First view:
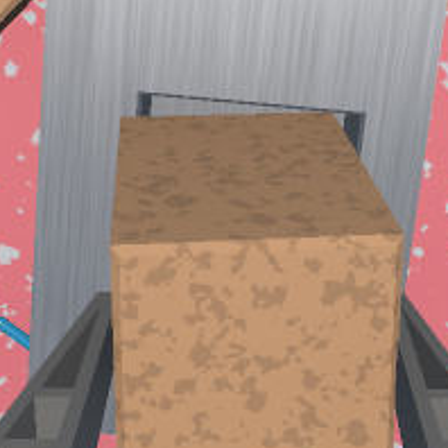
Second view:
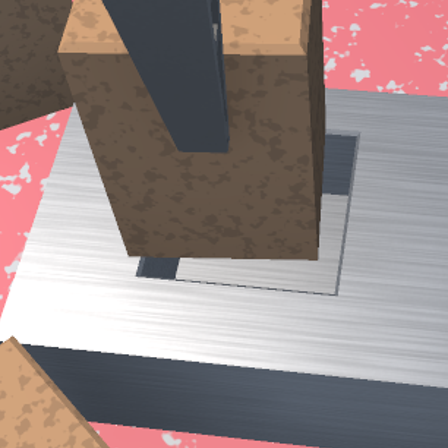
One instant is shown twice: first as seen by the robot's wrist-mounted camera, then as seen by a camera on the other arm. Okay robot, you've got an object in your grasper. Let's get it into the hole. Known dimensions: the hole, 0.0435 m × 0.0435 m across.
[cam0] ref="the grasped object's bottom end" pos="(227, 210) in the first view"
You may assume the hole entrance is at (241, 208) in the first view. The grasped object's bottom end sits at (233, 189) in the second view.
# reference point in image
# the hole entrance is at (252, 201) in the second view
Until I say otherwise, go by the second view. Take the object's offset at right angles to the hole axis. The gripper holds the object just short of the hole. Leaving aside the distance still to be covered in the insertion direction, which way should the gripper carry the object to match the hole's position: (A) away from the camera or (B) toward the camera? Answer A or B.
A
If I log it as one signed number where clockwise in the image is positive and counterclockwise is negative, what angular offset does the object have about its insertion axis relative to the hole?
-5°
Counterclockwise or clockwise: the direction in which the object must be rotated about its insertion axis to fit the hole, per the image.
clockwise
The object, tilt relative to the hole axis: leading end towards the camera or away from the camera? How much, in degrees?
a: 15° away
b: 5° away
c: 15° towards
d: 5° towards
d
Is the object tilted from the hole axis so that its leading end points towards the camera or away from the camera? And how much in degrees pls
Towards, 5°
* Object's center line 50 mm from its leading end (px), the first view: (254, 348)
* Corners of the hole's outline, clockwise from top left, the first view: (141, 95), (361, 116), (335, 315), (126, 297)
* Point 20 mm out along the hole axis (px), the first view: (240, 251)
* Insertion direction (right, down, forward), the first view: [-0.01, -0.24, 0.97]
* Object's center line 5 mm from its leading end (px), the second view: (230, 174)
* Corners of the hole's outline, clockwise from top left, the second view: (180, 120), (356, 134), (334, 292), (139, 273)
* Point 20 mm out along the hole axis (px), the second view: (242, 147)
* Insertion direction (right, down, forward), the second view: [0.04, 0.49, 0.87]
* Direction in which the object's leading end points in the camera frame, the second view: [0.02, 0.57, 0.82]
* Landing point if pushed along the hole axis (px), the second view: (237, 210)
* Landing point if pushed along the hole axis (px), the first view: (228, 193)
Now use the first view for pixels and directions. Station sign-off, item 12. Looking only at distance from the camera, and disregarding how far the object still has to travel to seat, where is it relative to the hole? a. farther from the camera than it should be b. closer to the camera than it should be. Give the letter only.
b
